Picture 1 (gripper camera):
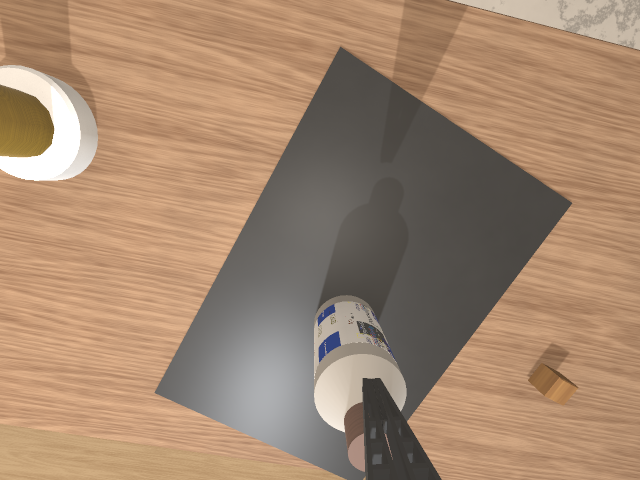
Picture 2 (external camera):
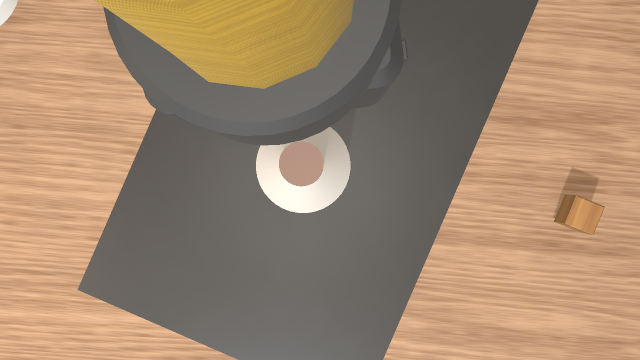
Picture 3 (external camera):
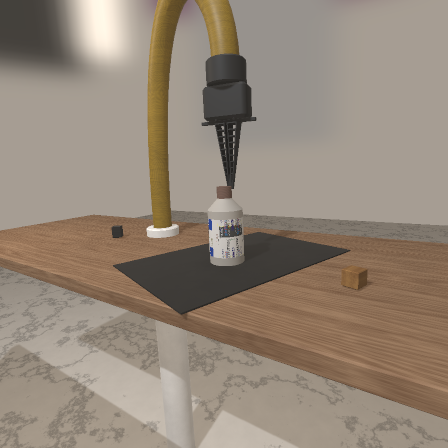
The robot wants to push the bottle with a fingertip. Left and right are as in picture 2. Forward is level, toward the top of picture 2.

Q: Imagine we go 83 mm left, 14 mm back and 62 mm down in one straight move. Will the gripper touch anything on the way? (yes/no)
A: no
